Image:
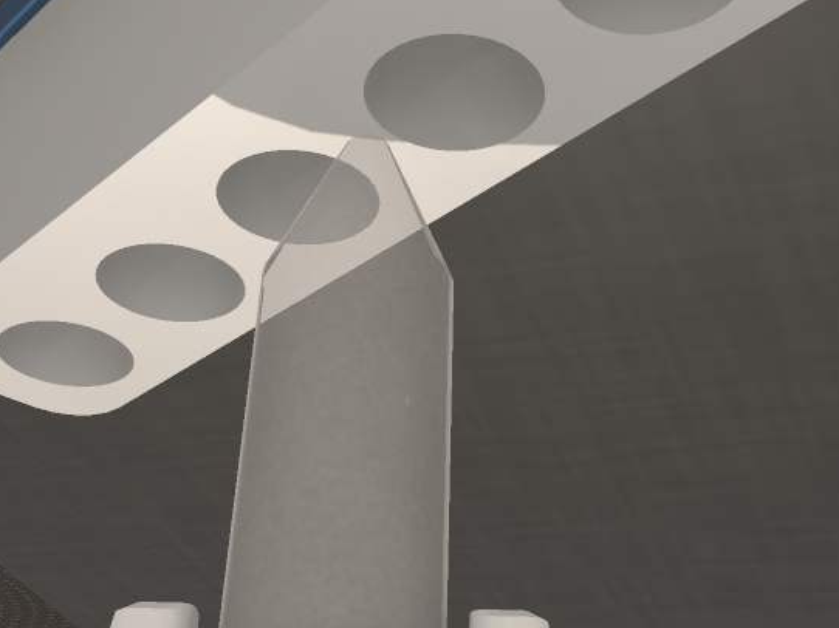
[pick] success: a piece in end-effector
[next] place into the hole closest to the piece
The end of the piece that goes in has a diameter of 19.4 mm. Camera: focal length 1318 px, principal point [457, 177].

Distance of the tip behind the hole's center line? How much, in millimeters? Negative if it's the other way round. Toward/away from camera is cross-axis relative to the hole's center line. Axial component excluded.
1

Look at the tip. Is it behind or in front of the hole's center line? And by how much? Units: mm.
1 mm behind

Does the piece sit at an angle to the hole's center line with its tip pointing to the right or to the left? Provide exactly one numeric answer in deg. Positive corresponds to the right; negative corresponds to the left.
-0.1
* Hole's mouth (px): [454, 95]
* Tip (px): [367, 148]
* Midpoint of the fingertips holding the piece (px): [333, 613]
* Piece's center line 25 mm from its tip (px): [353, 350]
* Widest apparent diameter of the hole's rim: 181 px
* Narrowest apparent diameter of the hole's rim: 117 px
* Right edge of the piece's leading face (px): [389, 149]
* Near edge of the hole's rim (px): [459, 34]
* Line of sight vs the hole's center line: 50.0 deg
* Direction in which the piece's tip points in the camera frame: [0.02, -0.80, 0.59]
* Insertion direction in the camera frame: [0.02, -0.80, 0.59]
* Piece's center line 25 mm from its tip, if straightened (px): [353, 350]
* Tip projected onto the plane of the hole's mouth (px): [371, 94]
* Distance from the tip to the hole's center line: 9 mm
